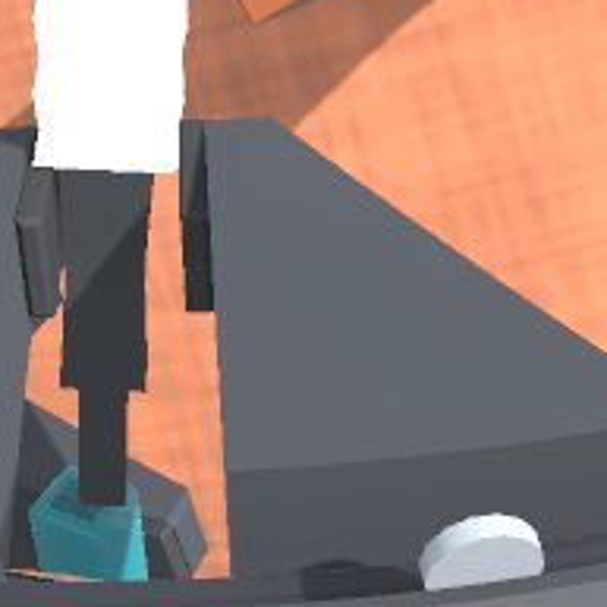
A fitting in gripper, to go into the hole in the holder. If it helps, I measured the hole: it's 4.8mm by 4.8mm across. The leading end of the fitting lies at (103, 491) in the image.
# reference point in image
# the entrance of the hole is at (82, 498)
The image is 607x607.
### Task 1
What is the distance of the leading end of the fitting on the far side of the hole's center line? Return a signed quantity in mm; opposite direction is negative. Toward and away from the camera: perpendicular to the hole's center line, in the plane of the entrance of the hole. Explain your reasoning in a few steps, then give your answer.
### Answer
Tip at (103, 491), hole at (82, 498)
Gap along the axis ≈ 2.4 mm
Pushed straight in, it lands at (105, 508)
Its miss has a component of 12.8 px closer to the camera
Scale that way ≈ 7.27 px/mm
Offset = 12.8 / 7.27 = 1.8 mm
=> -1.8

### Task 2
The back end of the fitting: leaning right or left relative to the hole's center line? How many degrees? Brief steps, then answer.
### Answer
Tip at (103, 491)
30 mm back along its center line: (106, 223)
If it were straight, that would be at (69, 231)
The difference has a component of 38.0 px right
At about 12.45 px/mm, that's 38.0 / 12.45 = 3.1 mm
Its back end leans asin(3.1 / 30) = 6° that way, so its tip points left
=> Right, 6 deg

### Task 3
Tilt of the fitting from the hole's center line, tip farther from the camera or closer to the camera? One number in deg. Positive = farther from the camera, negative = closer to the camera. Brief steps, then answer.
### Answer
Tip at (103, 491)
30 mm back along its center line: (106, 223)
If it were straight, that would be at (69, 231)
The difference has a component of 5.9 px farther from the camera
At about 6.61 px/mm, that's 5.9 / 6.61 = 0.9 mm
Its back end leans asin(0.9 / 30) = 2° that way, so its tip points closer to the camera
=> -2

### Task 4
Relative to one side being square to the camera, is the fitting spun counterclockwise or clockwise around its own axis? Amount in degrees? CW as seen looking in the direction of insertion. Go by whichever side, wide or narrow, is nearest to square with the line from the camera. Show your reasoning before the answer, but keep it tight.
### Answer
Across its tip, its midline runs from (80, 490) to (125, 492)
Square to the camera, that would run from (80, 491) to (125, 492)
So it's rolled about 2° clockwise
=> Clockwise, 2 deg

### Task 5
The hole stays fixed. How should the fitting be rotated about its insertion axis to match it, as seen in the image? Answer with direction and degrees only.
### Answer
clockwise 28 degrees

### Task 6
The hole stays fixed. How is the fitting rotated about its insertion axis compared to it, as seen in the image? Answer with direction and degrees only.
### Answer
counterclockwise 28 degrees

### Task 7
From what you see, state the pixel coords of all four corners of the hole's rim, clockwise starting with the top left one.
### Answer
(74, 475), (116, 490), (91, 522), (48, 506)

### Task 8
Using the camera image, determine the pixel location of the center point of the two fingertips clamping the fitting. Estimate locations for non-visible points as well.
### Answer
(123, 167)

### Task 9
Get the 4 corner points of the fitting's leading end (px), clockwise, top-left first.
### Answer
(82, 476), (126, 478), (125, 507), (79, 505)

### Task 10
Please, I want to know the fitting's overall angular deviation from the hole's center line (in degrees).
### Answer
6 deg

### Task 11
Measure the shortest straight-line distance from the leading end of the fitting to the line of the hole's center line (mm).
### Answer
2.7 mm
